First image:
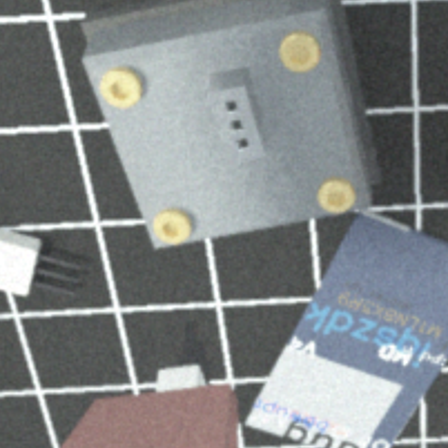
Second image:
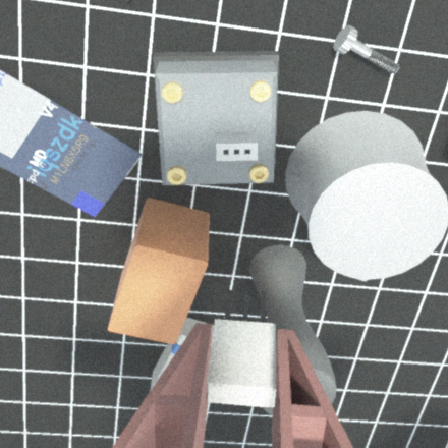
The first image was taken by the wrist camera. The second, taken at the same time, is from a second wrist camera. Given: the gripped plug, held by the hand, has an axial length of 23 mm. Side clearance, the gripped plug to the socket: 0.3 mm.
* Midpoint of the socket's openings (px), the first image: x=236, y=125
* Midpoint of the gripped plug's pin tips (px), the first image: x=200, y=344
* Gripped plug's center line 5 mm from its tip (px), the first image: x=196, y=373
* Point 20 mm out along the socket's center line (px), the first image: x=227, y=186
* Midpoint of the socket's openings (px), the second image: x=236, y=152
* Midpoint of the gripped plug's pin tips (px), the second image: x=246, y=292
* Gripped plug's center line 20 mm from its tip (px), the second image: x=241, y=381
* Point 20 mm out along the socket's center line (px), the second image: x=239, y=187
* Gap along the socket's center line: 59 mm
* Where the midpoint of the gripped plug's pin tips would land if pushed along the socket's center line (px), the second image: x=236, y=151
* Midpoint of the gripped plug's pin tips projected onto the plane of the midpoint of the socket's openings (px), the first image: x=235, y=126

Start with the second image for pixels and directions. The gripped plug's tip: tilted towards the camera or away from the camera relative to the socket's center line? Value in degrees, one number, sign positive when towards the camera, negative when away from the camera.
-2

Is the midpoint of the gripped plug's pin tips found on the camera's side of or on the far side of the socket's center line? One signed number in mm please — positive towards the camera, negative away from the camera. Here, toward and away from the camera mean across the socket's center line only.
0

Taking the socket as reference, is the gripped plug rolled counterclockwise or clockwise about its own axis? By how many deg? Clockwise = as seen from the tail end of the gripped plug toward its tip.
Clockwise, 2°

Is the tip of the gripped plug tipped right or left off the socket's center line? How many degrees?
Right, 6°

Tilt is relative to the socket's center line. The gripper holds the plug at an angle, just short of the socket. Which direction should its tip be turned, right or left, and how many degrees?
Left, 6 degrees

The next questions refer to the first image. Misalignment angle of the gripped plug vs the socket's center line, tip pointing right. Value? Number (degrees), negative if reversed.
-1
